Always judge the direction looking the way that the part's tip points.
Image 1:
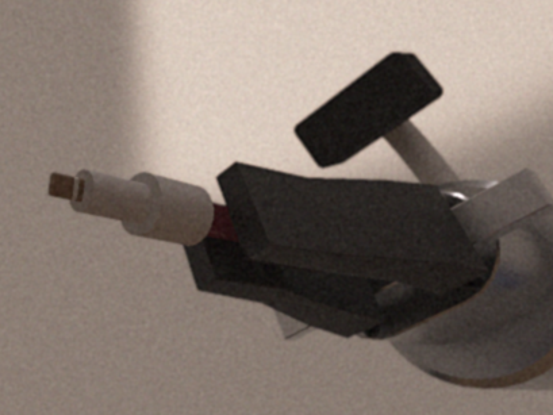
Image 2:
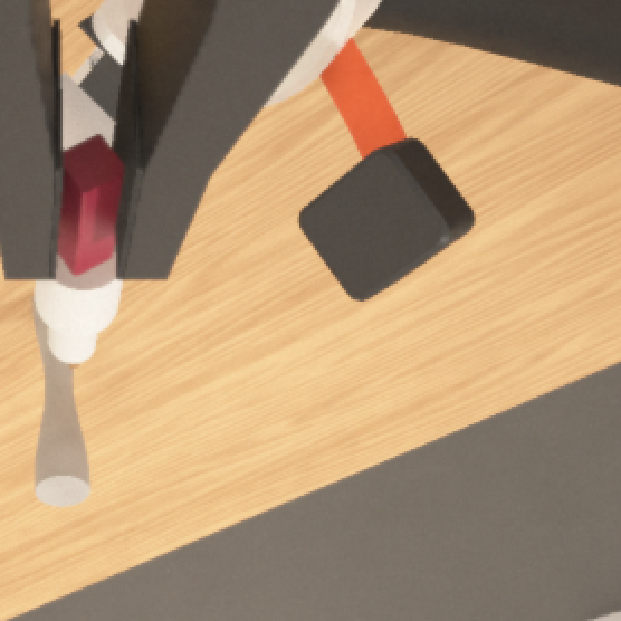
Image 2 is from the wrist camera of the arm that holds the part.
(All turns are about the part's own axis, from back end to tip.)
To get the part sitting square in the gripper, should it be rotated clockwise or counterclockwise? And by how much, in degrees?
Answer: clockwise, 31°

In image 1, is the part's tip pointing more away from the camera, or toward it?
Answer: toward
